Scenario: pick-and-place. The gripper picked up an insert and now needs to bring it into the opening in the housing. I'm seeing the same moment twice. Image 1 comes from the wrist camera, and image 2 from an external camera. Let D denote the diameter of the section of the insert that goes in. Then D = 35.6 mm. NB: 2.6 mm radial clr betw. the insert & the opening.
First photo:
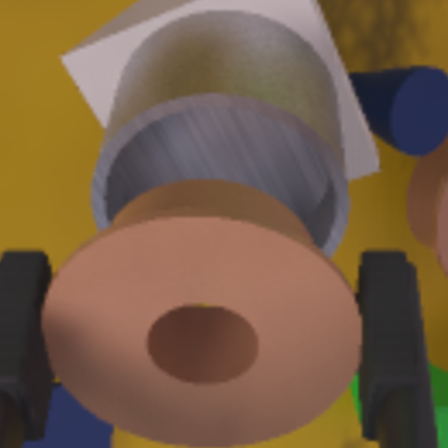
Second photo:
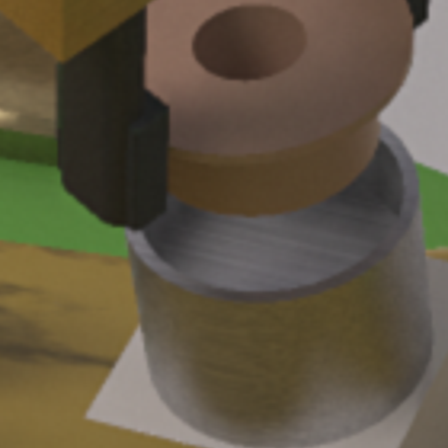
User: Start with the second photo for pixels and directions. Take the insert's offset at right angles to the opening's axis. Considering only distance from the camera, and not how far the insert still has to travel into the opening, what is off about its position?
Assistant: It is too close to the camera

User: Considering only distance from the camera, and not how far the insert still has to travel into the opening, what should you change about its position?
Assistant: Move it farther from the camera
